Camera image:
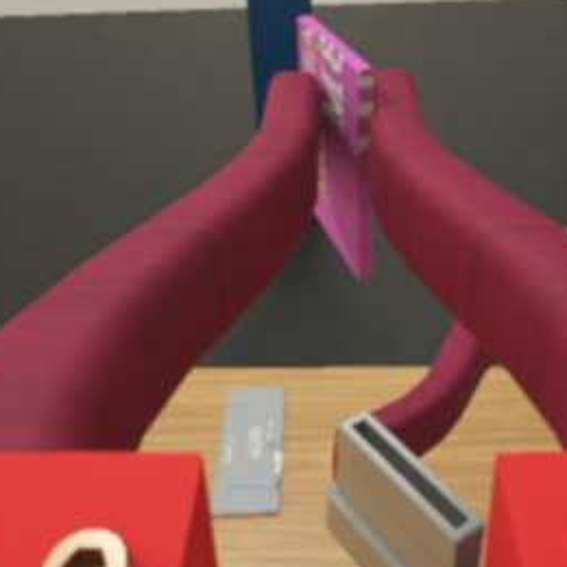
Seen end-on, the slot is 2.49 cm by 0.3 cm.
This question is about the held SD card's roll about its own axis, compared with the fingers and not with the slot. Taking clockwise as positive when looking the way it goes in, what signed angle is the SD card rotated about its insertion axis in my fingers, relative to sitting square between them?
-20°
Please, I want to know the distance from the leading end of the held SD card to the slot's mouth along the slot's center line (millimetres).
34.1 mm
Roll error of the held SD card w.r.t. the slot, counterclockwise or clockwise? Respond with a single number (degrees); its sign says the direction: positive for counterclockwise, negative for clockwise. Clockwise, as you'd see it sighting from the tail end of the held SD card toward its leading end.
-16
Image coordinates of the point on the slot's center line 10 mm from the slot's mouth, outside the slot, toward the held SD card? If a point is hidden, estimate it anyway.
(410, 417)
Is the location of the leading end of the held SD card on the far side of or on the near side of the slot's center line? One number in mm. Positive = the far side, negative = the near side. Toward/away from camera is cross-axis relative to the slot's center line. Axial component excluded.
11.5
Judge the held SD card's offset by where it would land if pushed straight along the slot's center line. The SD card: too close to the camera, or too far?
Too far
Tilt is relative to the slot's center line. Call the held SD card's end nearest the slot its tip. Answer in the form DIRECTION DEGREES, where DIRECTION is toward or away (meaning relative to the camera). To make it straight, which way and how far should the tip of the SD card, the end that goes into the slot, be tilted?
toward 6
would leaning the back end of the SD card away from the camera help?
yes
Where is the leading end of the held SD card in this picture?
(336, 236)
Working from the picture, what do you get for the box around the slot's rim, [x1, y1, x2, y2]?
[350, 418, 470, 528]
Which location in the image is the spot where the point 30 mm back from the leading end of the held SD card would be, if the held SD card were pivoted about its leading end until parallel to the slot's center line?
(342, 47)
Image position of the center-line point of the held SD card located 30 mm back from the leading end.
(332, 53)
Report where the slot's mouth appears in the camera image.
(406, 468)
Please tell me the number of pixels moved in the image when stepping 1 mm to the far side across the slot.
4.8
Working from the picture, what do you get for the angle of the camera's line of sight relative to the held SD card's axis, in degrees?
56°
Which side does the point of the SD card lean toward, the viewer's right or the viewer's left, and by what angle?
The viewer's right, 2°
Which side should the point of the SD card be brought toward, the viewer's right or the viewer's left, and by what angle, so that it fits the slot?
The viewer's left, 2°
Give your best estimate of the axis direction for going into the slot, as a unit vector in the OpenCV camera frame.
[-0.02, 0.93, 0.36]
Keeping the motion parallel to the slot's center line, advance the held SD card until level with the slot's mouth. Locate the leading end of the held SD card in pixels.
(330, 411)
